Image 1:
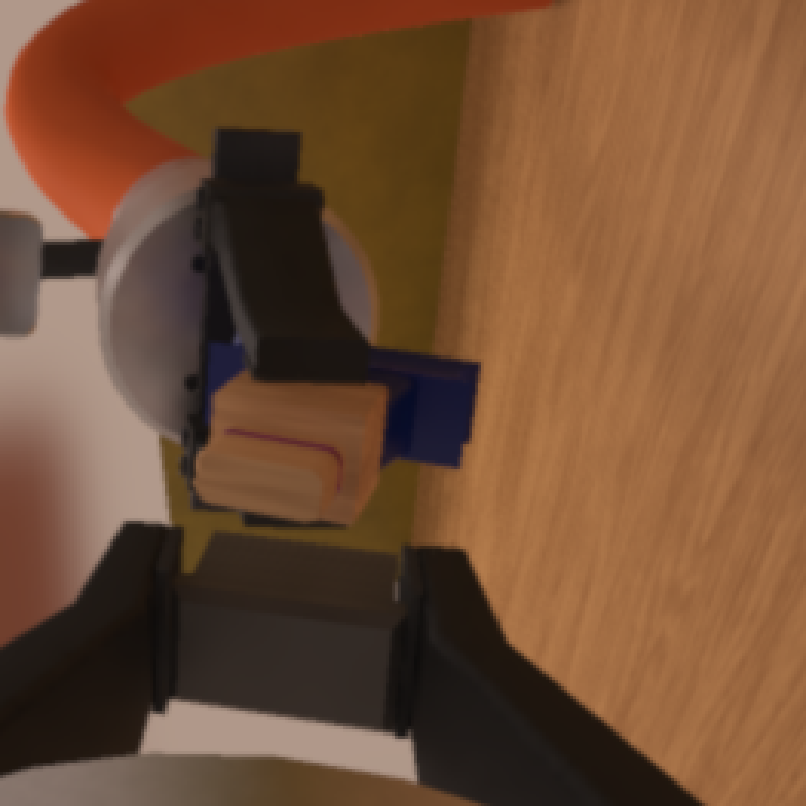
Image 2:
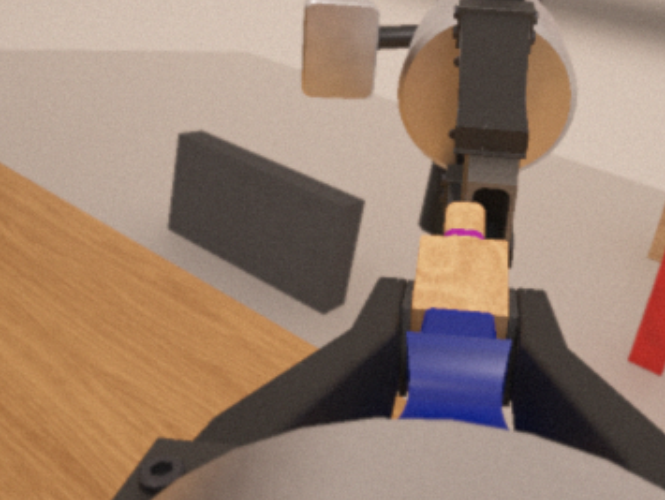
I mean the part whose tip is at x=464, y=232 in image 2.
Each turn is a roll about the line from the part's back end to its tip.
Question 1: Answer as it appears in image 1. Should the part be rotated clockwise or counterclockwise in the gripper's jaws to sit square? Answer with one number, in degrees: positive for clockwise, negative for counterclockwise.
0
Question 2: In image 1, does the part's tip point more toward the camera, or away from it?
toward
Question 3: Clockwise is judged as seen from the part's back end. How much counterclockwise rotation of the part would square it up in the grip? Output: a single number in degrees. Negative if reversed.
0
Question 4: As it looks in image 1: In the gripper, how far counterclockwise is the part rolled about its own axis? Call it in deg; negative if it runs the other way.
0
